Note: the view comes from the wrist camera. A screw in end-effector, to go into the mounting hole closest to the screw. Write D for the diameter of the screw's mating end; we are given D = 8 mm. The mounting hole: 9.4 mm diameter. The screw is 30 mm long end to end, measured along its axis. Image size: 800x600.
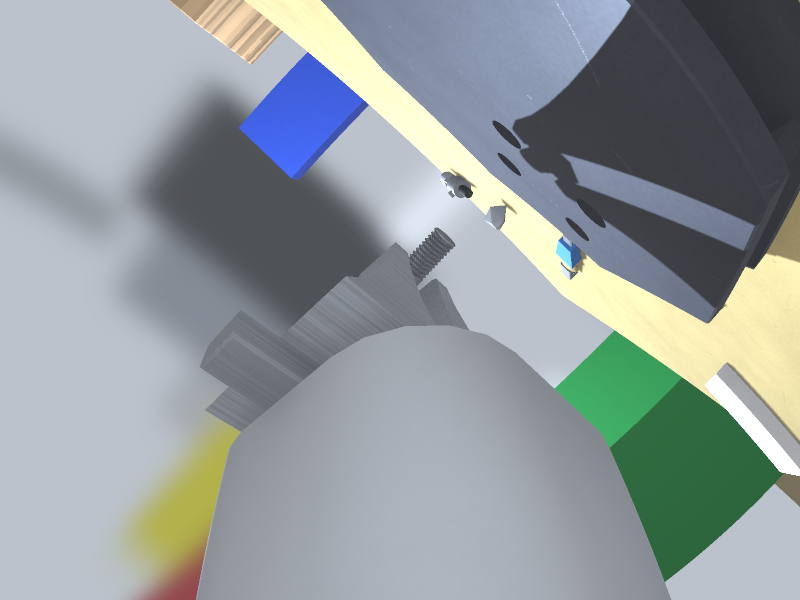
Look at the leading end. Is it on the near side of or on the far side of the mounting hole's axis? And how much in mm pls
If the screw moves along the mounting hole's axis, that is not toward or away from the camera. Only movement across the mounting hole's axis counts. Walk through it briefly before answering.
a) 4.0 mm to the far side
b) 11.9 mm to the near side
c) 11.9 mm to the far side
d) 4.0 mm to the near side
Leading end at (445, 236), mounting hole at (509, 164)
Gap along the axis ≈ 28.1 mm
Pushed straight in, it lands at (515, 166)
Its miss has a component of 2.7 px to the near side
Scale that way ≈ 0.67 px/mm
Offset = 2.7 / 0.67 = 4.0 mm
So: d
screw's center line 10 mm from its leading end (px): (422, 261)
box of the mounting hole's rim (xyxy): [497, 152, 520, 175]
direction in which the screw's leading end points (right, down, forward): [0.66, -0.69, -0.31]
